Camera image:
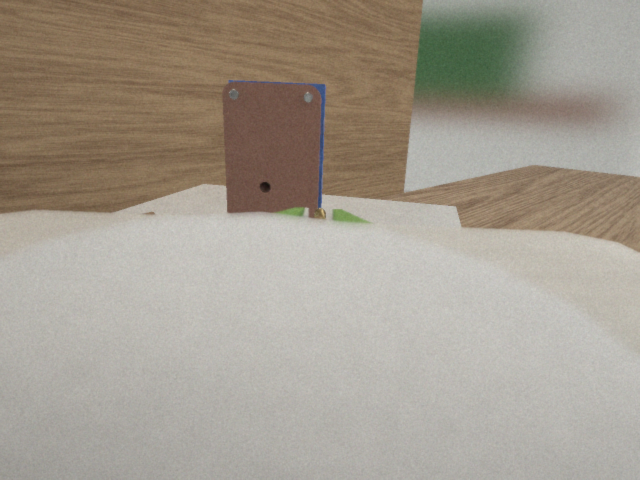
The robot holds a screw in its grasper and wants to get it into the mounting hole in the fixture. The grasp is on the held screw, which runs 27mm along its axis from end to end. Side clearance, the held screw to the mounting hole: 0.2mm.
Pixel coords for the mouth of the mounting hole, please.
(265, 187)
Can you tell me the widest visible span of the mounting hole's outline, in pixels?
11 px
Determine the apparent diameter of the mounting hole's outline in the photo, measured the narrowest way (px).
11 px
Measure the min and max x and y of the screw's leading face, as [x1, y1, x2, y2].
[314, 208, 325, 219]
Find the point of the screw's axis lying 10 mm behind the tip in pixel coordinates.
(319, 219)
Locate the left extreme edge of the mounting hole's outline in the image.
(259, 187)
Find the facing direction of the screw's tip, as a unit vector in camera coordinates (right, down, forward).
[0.01, -0.31, 0.95]
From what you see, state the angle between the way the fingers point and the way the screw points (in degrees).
0.0°
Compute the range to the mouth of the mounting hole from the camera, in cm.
20.0 cm
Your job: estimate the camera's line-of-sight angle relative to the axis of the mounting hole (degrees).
14.3°
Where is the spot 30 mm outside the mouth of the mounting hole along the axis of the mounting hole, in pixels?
(253, 201)
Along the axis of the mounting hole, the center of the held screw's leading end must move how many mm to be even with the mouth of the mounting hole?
Unclear from nearly end-on: roughly 23 to 44 mm. A side view would help.
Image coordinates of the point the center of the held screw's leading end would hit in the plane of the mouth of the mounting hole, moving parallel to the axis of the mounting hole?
(322, 197)
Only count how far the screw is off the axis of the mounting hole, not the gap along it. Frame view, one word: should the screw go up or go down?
up
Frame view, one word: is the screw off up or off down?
down
